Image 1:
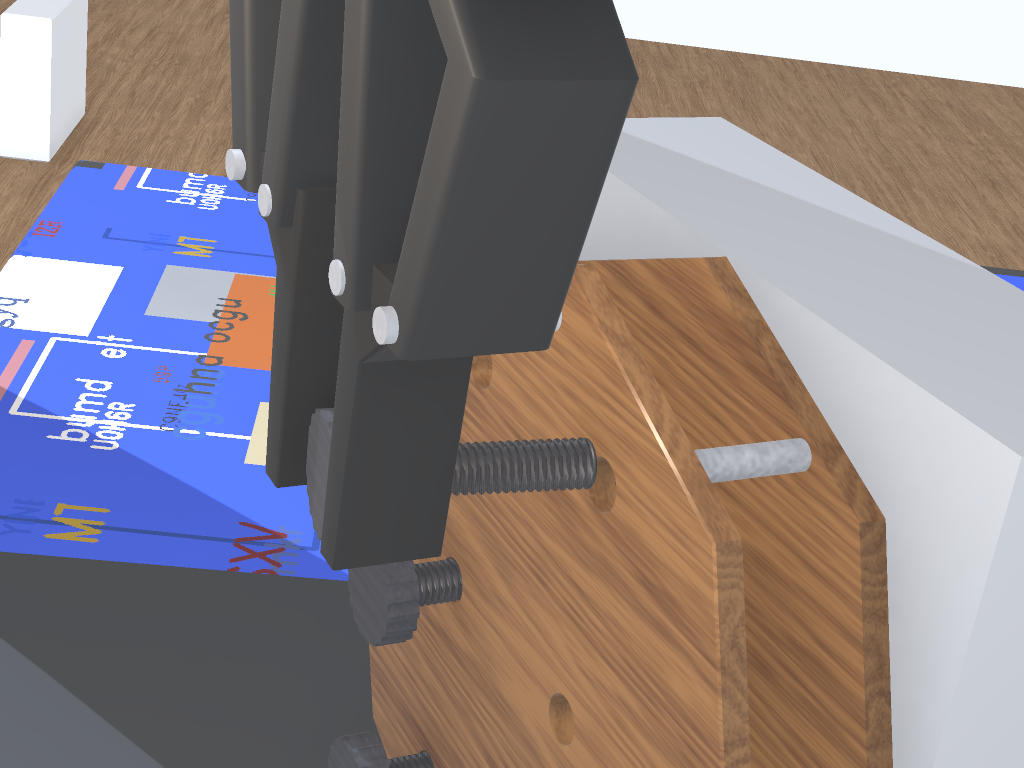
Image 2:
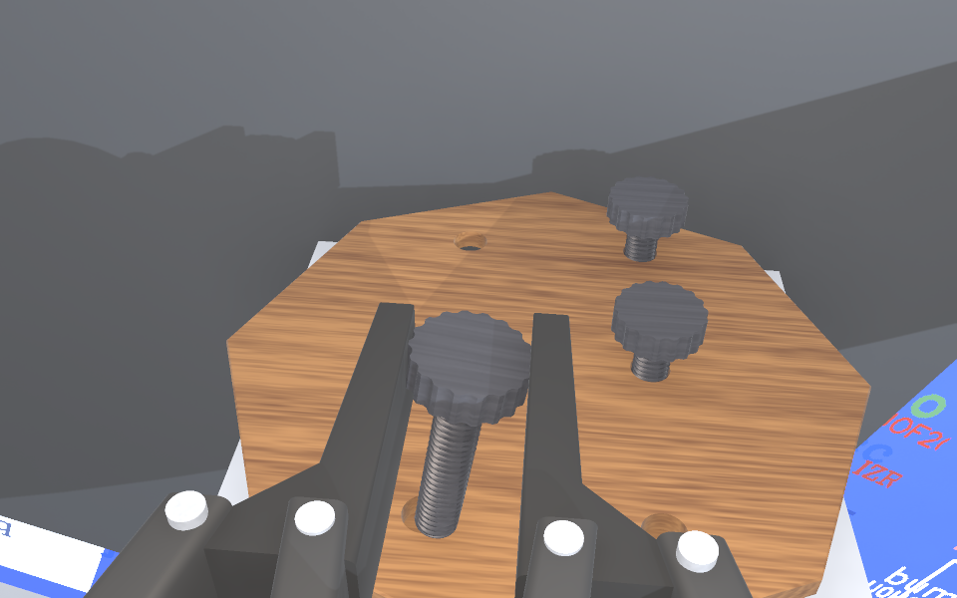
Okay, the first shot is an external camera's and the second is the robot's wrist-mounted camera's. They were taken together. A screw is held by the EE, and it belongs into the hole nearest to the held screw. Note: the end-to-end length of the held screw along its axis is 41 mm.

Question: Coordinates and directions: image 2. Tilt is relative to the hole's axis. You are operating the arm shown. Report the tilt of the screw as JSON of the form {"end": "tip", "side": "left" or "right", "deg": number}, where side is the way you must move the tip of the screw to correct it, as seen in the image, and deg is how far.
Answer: {"end": "tip", "side": "right", "deg": 8.3}

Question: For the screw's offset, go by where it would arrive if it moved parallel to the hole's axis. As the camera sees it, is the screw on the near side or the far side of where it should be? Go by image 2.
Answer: the near side

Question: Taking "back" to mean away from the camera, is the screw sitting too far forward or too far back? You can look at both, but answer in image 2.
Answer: too far forward

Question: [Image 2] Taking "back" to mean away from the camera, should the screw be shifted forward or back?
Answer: back

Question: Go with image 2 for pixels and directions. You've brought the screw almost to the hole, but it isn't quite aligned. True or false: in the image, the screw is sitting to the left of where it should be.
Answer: False

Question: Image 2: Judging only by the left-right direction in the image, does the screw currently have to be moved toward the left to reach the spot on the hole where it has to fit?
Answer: Yes

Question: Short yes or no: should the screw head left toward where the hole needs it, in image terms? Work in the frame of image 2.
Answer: Yes
